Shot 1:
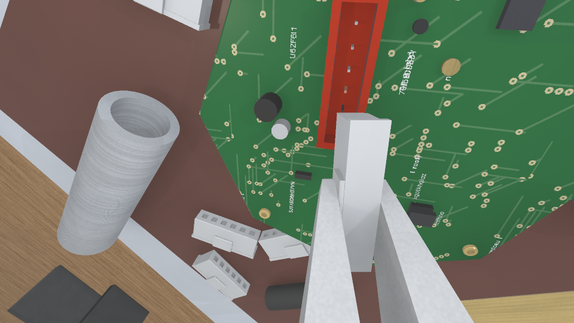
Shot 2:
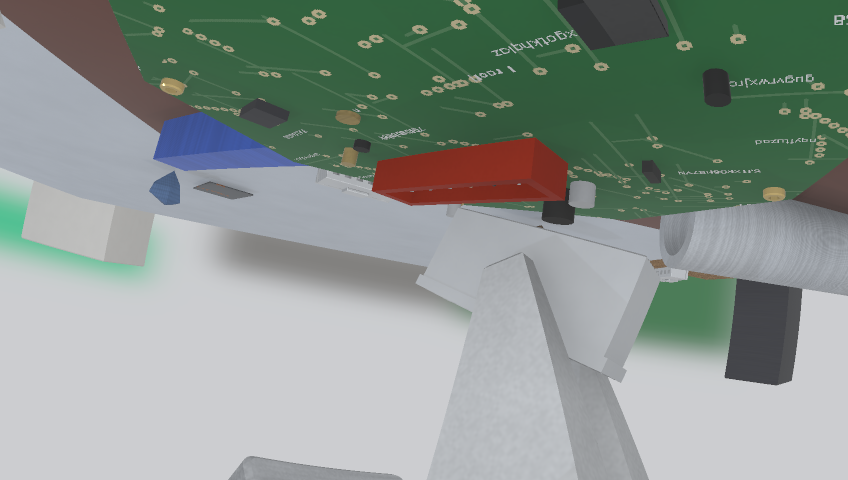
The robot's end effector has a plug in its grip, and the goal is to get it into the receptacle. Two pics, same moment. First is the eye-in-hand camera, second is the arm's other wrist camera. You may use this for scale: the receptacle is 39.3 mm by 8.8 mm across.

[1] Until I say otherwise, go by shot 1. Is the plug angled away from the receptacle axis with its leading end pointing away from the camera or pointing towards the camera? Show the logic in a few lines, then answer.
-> Leading end at [346, 177]
10 mm back along its center line: [354, 191]
If it were straight, that would be at [345, 198]
The difference has a component of 5.9 px towards the camera
At about 2.98 px/mm, that's 5.9 / 2.98 = 2.0 mm
Its rear end leans asin(2.0 / 10) = 12° that way, so its leading end points away from the camera
=> away
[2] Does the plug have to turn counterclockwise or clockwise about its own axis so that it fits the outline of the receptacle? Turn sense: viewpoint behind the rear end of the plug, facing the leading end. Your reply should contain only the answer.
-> clockwise
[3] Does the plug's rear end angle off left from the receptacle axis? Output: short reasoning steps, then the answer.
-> Leading end at [346, 177]
10 mm back along its center line: [354, 191]
If it were straight, that would be at [345, 198]
The difference has a component of 8.7 px right
At about 3.83 px/mm, that's 8.7 / 3.83 = 2.3 mm
Its rear end leans asin(2.3 / 10) = 13° that way, so its leading end points left
=> no
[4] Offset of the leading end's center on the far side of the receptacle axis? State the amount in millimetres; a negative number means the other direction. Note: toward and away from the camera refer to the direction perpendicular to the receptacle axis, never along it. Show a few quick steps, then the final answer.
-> Shot 1: leading end at [346, 177], receptacle at [347, 82]
Shot 2: leading end at [550, 237], receptacle at [458, 194]
Let g be the gap along the axis, d the offset away from shot 1's camera, and s the offset to the right in shot 1
s ≈ 0.9 mm
In shot 1 it looks 27.4 mm out along the axis: 0.24 g + 0.97 d - 0.02 s = 27.4
In shot 2 it looks 4.5 mm out along the axis: 0.97 g - 0.18 d - 0.16 s = 4.5
Solving: g = 9.6 mm, d = 25.9 mm
=> 25.9
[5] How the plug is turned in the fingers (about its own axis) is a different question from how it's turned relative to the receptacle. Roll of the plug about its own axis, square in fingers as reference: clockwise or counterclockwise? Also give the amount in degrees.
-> 0°
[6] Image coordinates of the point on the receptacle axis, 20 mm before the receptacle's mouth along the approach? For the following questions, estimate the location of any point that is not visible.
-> [345, 105]
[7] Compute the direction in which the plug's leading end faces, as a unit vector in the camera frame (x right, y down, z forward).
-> [-0.01, -0.32, 0.95]
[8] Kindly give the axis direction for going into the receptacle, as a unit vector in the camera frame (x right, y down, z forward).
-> [0.21, -0.50, 0.84]
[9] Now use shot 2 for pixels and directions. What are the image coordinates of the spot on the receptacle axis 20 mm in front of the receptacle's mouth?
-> [443, 287]
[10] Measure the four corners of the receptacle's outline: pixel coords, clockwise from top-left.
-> [384, 193], [526, 183], [549, 197], [410, 203]
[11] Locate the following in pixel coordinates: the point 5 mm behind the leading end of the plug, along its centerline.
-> [537, 264]
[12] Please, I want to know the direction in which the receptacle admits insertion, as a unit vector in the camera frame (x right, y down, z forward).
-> [0.17, -0.98, 0.13]
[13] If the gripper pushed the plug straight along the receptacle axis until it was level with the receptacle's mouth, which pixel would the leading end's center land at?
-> [556, 182]
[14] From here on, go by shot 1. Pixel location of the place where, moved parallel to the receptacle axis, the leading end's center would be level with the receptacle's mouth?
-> [346, 161]
